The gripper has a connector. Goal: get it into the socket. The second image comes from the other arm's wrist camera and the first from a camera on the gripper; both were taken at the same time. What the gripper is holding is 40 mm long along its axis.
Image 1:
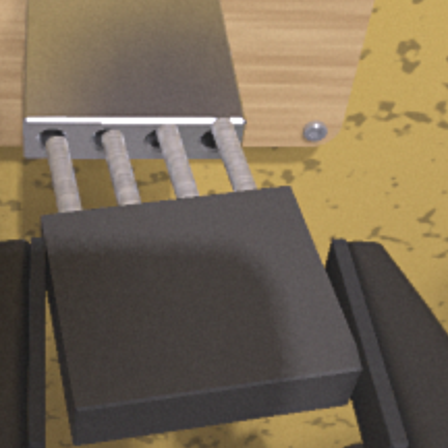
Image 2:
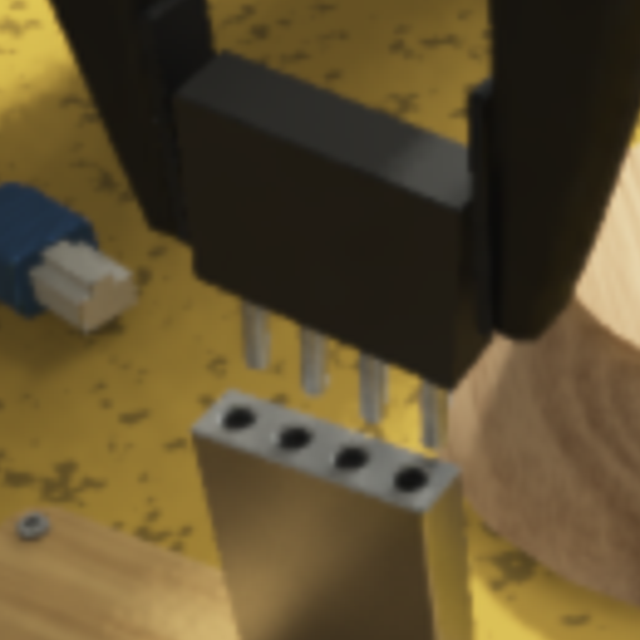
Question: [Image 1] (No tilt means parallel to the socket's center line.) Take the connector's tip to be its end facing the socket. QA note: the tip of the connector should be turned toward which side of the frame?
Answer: Right
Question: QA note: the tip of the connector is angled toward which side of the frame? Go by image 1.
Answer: Left
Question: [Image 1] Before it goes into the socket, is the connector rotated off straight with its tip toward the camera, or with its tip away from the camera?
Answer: It's rotated with its tip toward the camera.
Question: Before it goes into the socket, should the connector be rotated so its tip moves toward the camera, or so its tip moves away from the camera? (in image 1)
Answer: It should be rotated so its tip moves away from the camera.
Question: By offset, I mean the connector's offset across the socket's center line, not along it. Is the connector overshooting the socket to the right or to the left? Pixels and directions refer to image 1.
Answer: right
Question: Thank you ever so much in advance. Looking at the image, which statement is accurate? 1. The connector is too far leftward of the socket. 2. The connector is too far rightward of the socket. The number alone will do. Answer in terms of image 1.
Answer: 2
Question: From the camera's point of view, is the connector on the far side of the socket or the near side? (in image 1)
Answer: The near side
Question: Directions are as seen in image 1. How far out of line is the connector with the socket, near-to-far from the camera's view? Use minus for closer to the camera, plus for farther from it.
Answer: -5.0 mm
